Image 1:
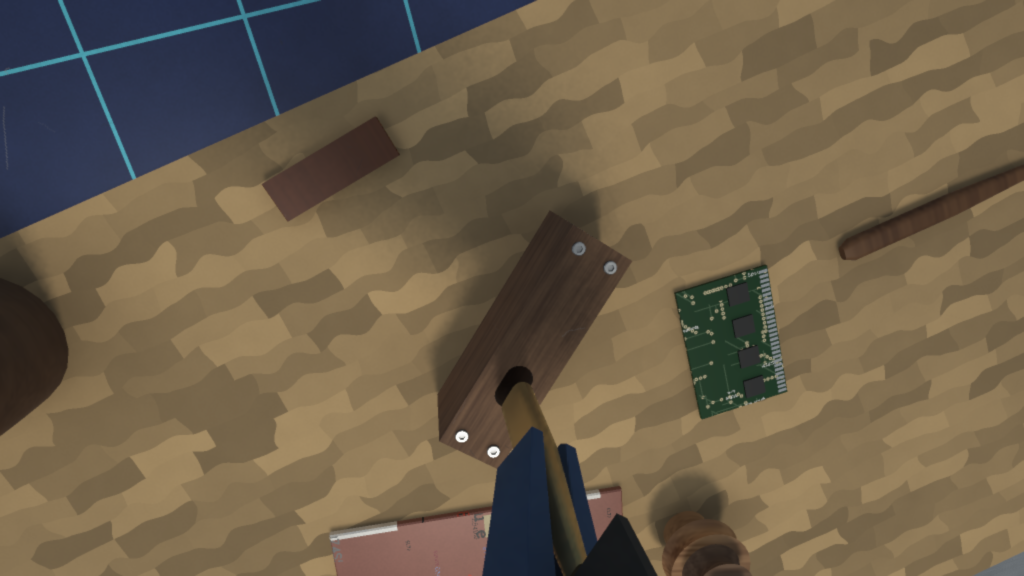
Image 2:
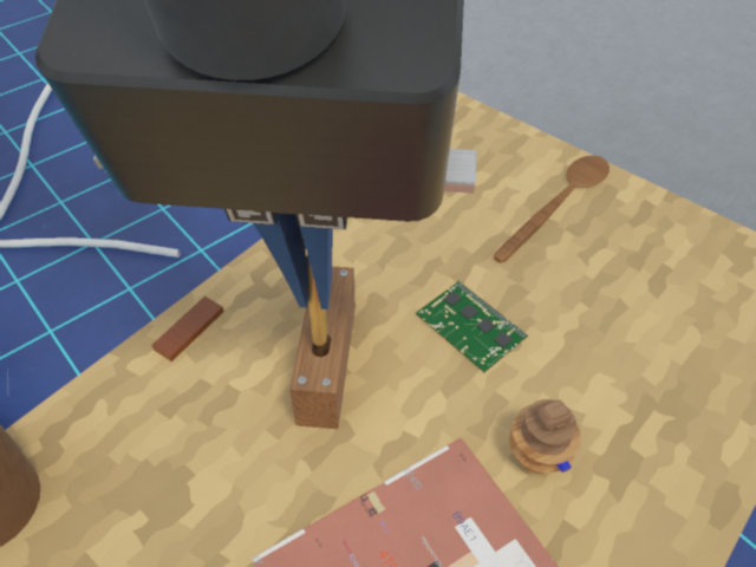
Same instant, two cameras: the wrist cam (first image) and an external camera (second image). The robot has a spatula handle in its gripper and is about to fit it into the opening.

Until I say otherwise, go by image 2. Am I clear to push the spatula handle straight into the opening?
Yes. It's lined up and straight, so push it straight in.
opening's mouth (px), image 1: (513, 387)
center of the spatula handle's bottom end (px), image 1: (515, 394)
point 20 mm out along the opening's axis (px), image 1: (523, 413)
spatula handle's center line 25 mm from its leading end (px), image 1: (527, 430)
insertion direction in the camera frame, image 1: [-0.14, -0.25, 0.96]
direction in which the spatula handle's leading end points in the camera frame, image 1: [-0.14, -0.24, 0.96]
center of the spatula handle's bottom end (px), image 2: (320, 339)
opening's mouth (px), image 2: (321, 344)
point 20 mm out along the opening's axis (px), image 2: (319, 322)
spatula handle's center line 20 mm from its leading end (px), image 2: (318, 316)
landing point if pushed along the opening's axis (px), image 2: (321, 345)
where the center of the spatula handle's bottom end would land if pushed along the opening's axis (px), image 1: (513, 388)
